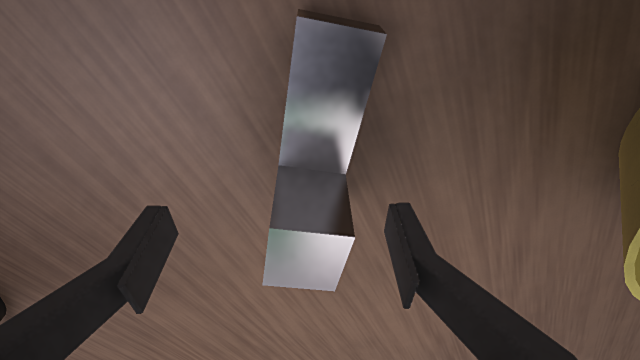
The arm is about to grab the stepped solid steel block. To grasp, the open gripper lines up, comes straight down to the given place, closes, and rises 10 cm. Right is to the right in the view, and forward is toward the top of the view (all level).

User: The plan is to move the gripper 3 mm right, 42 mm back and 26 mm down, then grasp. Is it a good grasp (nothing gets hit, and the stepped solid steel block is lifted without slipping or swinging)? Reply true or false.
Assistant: true

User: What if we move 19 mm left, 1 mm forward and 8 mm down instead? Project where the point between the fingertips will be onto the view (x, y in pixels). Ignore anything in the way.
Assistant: [224, 201]

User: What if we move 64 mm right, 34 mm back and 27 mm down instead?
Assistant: [433, 227]

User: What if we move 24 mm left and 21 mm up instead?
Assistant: [177, 279]

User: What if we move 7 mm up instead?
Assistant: [278, 236]
